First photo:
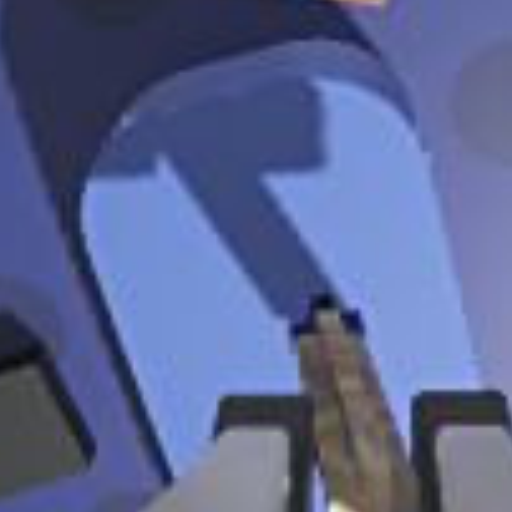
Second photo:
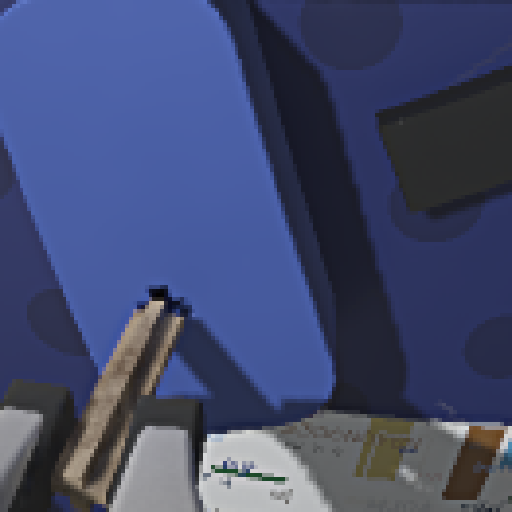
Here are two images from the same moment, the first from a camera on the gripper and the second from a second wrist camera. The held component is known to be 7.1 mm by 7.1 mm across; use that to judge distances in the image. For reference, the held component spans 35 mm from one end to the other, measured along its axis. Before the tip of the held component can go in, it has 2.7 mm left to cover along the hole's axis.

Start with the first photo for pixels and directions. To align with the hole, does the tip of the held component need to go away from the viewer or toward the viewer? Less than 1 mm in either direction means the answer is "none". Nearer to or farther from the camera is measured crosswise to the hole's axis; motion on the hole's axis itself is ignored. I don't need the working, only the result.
none
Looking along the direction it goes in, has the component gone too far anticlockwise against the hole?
No
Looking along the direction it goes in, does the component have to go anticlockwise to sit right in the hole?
Yes
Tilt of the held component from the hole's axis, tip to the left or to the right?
Left
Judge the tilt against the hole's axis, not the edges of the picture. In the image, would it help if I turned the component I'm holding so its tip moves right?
Yes
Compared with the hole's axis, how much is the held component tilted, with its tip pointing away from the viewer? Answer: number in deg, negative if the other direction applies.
5
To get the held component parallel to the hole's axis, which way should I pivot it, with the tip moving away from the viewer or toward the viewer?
Toward
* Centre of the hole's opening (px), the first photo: [325, 331]
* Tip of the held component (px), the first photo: [328, 343]
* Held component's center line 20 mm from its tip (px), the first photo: [352, 426]
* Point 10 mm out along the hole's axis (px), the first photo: [324, 375]
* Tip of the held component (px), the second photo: [159, 318]
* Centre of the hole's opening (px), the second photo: [164, 309]
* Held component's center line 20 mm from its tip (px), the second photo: [116, 410]
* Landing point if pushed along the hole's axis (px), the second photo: [162, 308]
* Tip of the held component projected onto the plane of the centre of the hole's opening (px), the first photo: [329, 332]
